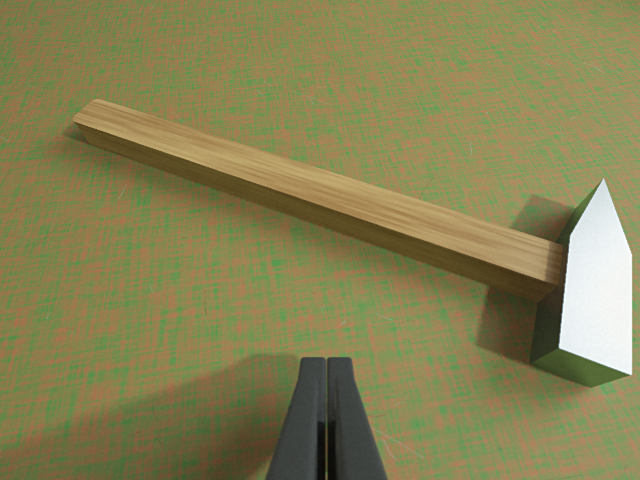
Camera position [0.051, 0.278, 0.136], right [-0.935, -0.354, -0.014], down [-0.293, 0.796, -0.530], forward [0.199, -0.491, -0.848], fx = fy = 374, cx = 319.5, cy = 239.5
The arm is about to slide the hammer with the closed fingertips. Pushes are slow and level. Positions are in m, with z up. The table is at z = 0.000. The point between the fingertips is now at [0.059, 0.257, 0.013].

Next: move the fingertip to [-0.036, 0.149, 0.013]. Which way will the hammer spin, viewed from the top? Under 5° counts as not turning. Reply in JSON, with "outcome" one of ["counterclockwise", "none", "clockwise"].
{"outcome": "counterclockwise"}

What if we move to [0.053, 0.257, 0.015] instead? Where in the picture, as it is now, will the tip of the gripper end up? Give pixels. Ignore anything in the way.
[344, 392]

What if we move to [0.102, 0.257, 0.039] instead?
[178, 309]

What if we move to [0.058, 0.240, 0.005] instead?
[343, 343]

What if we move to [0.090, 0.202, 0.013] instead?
[299, 221]
